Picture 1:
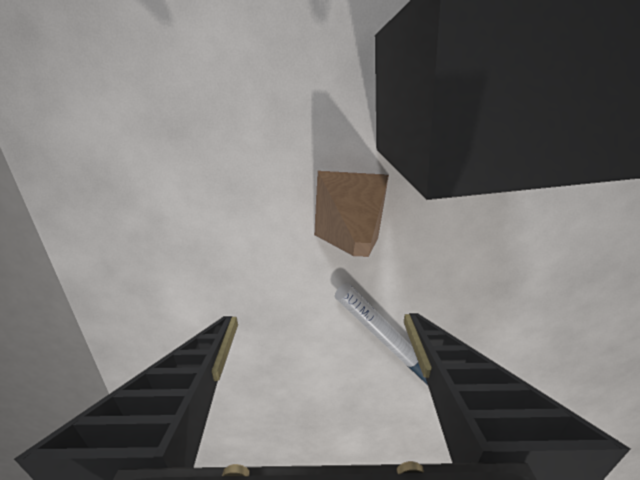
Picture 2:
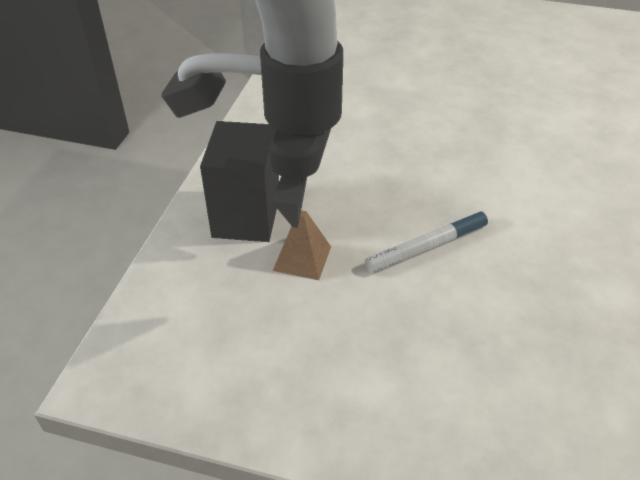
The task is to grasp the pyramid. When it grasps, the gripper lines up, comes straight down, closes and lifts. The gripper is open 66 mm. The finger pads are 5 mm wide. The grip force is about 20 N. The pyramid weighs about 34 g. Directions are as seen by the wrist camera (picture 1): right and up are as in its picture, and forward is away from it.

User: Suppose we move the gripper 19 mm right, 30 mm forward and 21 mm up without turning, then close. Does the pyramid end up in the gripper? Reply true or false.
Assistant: false

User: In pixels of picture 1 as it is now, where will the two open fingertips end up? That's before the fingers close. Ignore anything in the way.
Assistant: [291, 262] and [422, 260]
